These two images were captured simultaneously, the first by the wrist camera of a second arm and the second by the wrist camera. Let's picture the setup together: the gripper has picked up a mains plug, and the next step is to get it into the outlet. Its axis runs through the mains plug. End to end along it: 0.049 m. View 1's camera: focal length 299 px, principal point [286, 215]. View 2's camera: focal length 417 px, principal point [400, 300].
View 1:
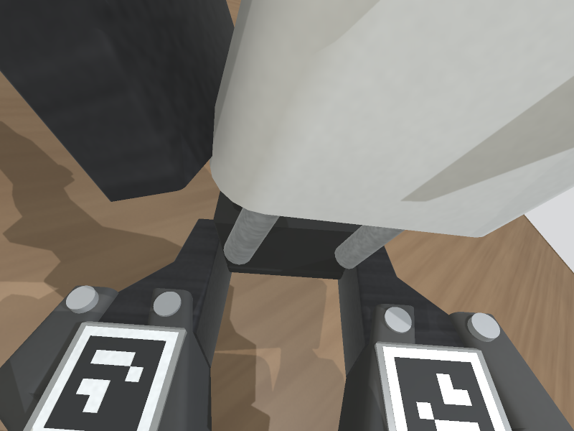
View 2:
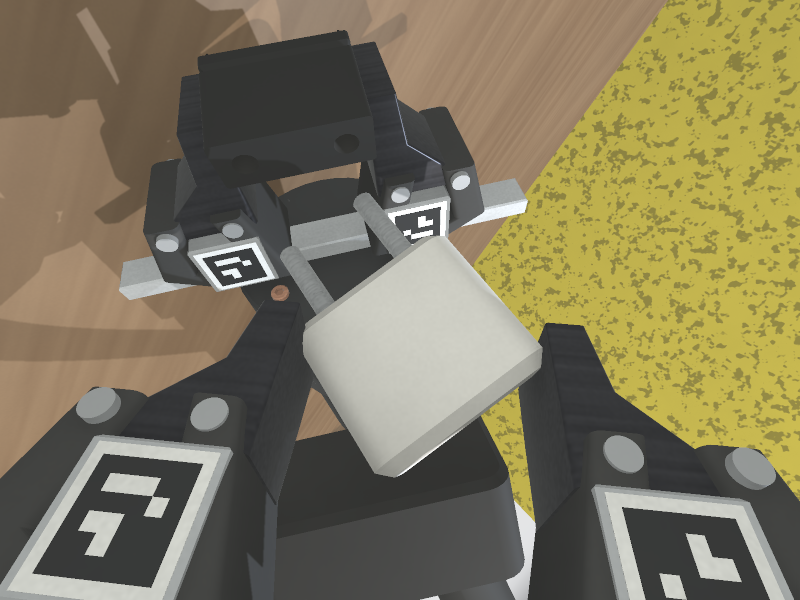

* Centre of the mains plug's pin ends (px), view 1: [294, 255]
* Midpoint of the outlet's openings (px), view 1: [289, 205]
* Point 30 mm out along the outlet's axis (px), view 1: [299, 62]
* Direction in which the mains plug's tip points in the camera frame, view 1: [-0.38, 0.53, 0.76]
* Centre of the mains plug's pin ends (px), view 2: [324, 225]
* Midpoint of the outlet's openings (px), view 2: [296, 154]
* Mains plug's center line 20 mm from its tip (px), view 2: [375, 295]
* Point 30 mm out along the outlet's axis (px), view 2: [323, 297]
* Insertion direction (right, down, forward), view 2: [-0.24, -0.89, 0.39]
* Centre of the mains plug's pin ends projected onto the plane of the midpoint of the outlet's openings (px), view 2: [319, 201]
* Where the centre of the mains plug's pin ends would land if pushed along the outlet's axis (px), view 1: [293, 272]
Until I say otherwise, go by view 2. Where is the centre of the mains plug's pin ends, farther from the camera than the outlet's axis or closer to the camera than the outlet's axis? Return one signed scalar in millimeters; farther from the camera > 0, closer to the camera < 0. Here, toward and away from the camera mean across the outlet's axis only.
15
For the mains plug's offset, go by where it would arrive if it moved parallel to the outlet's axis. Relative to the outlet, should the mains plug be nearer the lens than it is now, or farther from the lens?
Nearer
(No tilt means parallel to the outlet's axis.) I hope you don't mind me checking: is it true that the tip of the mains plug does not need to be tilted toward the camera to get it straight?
No
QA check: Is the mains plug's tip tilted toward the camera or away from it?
The tip is tilted 4° away from the camera.
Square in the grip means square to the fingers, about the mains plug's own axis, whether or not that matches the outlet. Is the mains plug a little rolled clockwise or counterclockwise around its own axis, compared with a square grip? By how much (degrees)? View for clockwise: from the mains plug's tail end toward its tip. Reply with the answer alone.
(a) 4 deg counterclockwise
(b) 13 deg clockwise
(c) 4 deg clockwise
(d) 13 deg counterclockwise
d
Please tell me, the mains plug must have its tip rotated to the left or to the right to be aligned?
To the right.
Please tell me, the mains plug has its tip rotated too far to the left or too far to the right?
Too far to the left.
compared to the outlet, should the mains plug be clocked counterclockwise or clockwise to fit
clockwise
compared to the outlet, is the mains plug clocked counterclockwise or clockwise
counterclockwise
